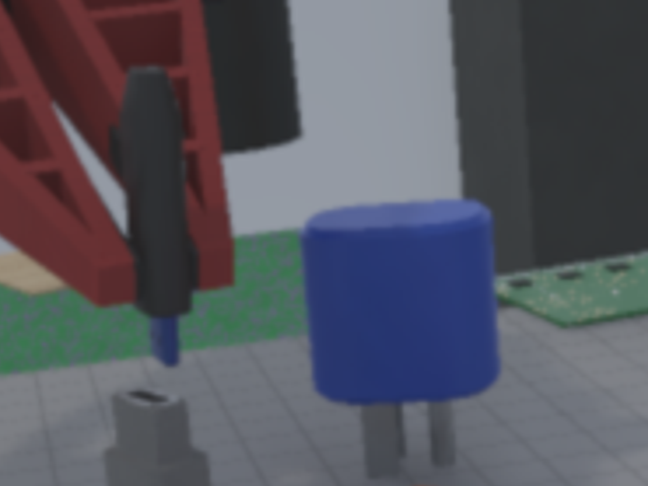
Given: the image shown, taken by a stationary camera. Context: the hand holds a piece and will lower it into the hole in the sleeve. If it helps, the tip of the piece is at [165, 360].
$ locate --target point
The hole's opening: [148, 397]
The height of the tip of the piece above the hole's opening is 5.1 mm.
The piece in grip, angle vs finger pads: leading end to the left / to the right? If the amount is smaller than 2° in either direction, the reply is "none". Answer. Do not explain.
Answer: left
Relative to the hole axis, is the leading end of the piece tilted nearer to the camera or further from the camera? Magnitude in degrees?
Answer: nearer, 1°
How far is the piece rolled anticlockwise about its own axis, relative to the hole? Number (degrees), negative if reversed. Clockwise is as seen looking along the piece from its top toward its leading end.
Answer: -16
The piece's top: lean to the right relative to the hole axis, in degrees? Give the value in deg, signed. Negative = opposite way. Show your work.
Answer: Leading end at [165, 360]
30 mm back along its center line: [151, 136]
If it were straight, that would be at [140, 138]
The difference has a component of 11.3 px to the right
At about 7.71 px/mm, that's 11.3 / 7.71 = 1.5 mm
Its top leans asin(1.5 / 30) = 3° that way, so its leading end points to the left
Answer: 3
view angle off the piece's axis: 76°
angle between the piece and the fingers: 72°
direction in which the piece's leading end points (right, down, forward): [0.04, 0.96, 0.27]
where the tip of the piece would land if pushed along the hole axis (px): [169, 396]
